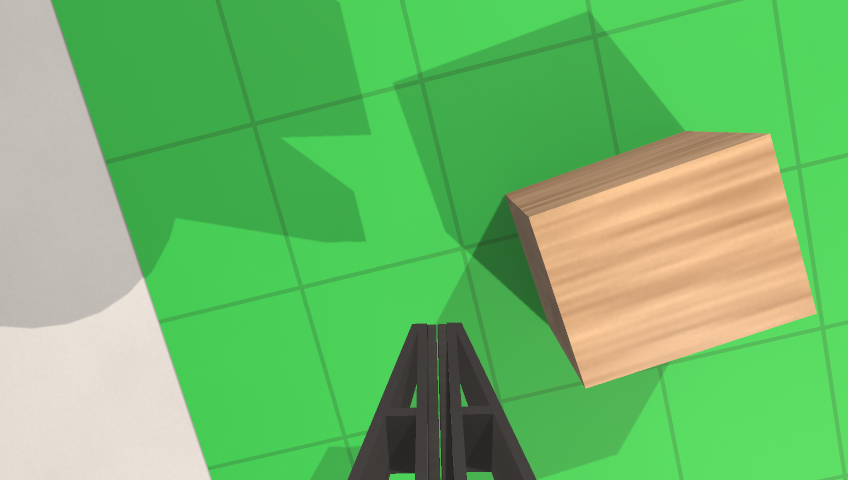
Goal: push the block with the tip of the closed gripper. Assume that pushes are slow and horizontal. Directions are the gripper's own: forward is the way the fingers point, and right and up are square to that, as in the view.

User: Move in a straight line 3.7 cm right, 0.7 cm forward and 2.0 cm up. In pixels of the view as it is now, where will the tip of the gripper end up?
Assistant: (643, 223)

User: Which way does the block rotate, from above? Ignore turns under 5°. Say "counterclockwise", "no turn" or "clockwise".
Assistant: clockwise

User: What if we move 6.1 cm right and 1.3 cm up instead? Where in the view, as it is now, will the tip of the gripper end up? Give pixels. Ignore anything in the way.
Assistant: (786, 276)

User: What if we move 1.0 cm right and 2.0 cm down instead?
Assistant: (489, 419)
